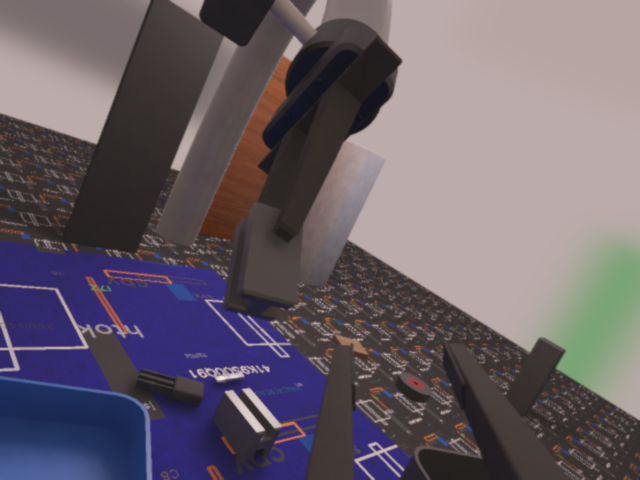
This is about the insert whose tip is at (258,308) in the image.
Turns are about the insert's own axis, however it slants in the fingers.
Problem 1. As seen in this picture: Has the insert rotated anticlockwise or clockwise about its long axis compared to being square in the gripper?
anticlockwise
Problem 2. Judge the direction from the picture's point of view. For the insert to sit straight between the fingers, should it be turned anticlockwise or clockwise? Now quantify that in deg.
8° clockwise
